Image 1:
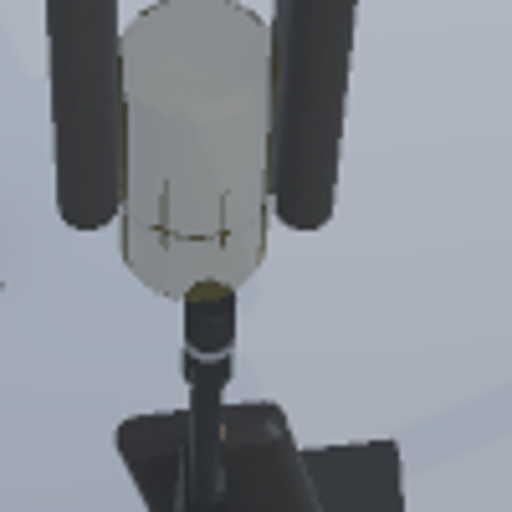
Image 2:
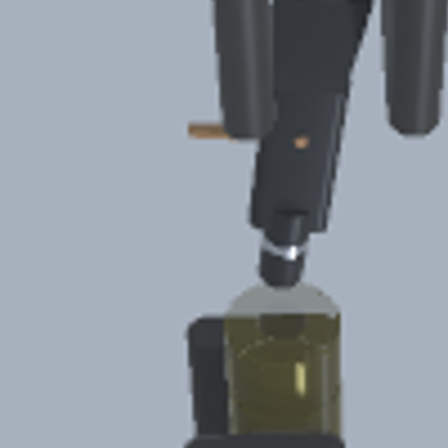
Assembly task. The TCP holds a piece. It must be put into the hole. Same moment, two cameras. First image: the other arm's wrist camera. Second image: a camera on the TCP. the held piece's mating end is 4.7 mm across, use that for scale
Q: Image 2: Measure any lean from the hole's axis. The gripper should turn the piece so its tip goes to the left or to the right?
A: So the tip goes to the right.
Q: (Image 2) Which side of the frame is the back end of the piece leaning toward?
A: Right
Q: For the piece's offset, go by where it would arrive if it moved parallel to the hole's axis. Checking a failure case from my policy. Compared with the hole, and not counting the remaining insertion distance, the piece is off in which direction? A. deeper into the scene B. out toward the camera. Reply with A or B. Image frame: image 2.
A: B
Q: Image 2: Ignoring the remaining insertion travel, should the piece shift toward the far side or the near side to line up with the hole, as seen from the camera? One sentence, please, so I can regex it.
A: It should shift toward the far side.
